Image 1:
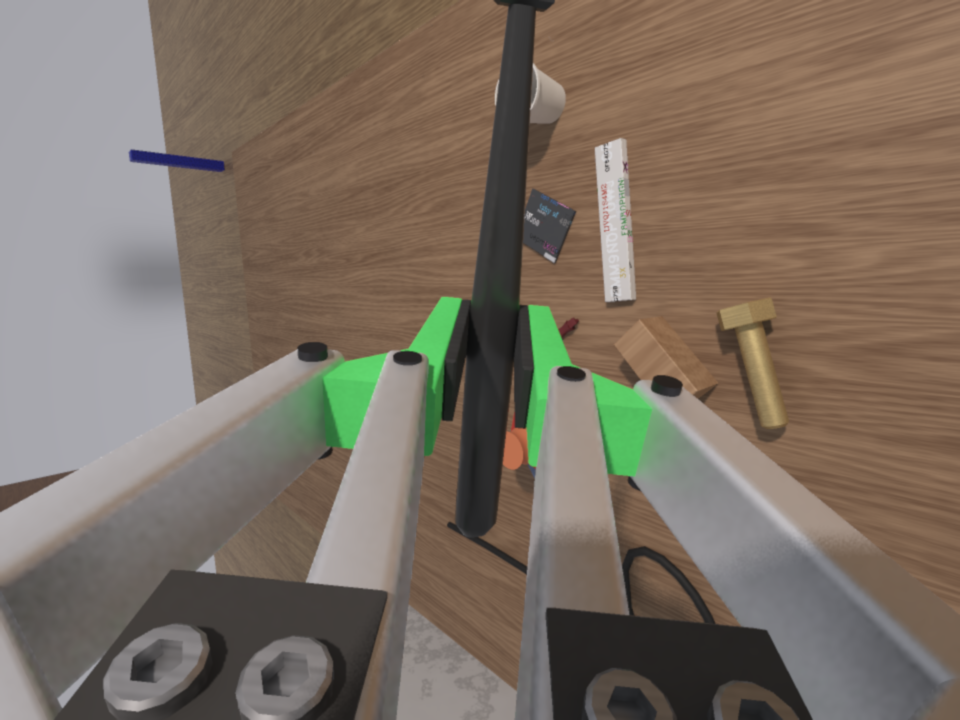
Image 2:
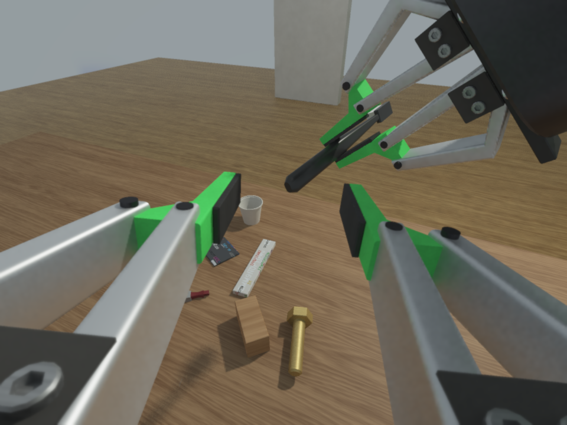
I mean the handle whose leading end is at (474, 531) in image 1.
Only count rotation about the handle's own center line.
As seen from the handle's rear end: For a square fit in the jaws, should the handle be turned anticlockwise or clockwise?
Clockwise
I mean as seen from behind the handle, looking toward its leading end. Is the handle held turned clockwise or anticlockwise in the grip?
Anticlockwise
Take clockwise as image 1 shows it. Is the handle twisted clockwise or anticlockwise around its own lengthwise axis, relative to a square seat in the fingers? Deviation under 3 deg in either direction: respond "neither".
Anticlockwise
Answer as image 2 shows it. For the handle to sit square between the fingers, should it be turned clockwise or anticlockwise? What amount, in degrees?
17 deg anticlockwise
